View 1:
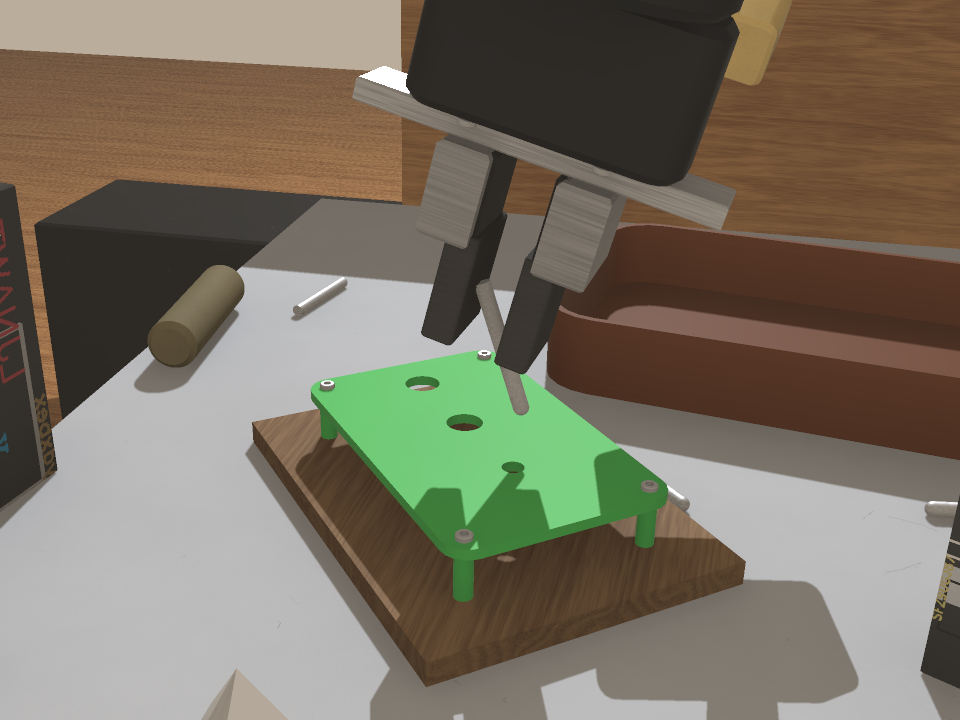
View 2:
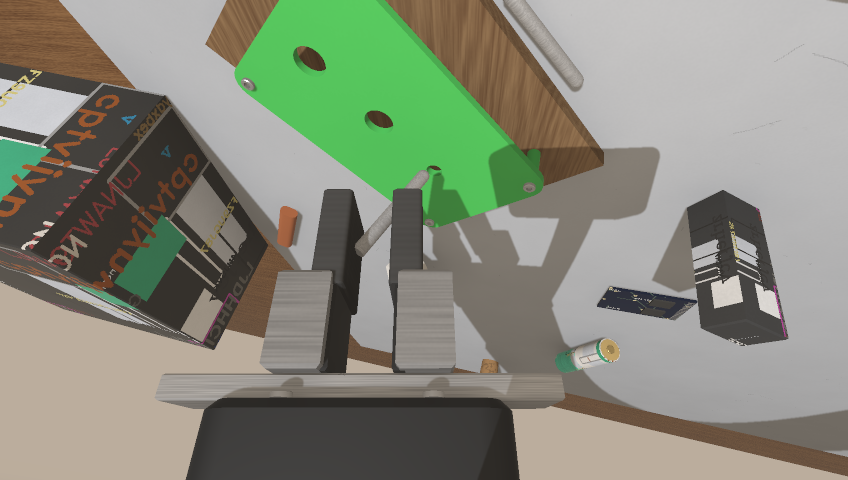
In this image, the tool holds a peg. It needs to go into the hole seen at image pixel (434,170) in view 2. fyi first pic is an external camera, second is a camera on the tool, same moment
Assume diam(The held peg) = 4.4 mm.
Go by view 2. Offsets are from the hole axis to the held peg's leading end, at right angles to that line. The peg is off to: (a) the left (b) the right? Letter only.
a

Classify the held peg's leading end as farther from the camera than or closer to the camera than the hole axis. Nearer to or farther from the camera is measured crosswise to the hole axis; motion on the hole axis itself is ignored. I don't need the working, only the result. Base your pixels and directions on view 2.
closer

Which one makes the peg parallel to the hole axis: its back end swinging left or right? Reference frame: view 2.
right

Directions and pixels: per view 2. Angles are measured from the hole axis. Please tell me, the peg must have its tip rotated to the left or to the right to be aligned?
To the left.
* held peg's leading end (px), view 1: (523, 414)
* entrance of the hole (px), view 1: (513, 467)
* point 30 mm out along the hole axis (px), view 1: (517, 363)
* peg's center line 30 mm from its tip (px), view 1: (491, 311)
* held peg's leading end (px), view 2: (426, 172)
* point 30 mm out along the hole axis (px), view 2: (414, 236)
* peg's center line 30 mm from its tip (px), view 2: (373, 233)
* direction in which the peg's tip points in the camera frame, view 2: [0.55, -0.71, 0.43]
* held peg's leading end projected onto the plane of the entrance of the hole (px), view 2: (433, 150)
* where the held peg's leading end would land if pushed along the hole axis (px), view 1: (521, 448)
